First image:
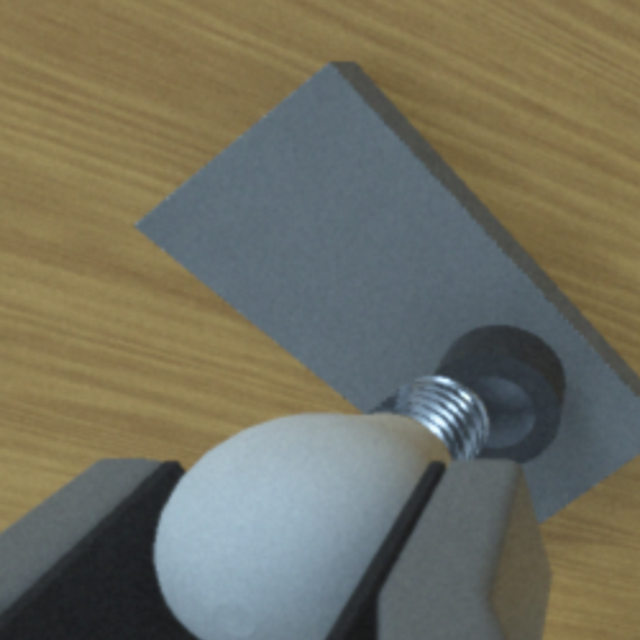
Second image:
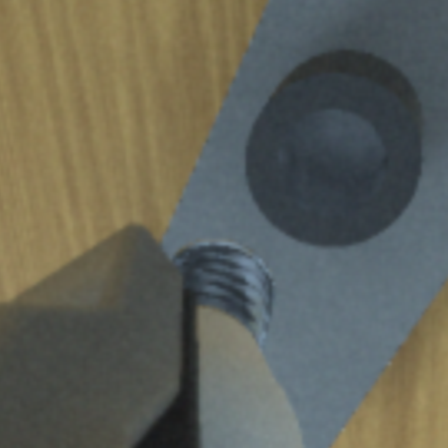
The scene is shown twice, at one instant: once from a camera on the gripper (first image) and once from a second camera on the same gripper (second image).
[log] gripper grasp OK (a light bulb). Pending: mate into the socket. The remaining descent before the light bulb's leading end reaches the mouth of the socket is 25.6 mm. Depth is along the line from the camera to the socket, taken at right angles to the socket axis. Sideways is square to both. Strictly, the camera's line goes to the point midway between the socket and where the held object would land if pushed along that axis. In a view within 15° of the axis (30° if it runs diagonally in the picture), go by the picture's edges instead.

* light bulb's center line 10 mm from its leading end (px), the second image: [205, 334]
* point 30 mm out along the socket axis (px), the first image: [461, 505]
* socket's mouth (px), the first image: [493, 413]
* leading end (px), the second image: [219, 283]
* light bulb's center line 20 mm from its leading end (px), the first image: [371, 487]
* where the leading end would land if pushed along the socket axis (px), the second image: [256, 211]
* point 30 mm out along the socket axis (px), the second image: [302, 246]

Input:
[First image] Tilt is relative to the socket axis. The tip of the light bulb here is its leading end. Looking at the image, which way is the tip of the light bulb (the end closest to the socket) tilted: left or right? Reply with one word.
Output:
right
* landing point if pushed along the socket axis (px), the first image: [475, 351]

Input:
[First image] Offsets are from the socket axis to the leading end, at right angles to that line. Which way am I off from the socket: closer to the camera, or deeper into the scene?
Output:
Closer to the camera.

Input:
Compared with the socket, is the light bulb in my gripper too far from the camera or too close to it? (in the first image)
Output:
It's too close to the camera.
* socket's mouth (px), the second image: [331, 164]
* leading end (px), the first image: [443, 417]
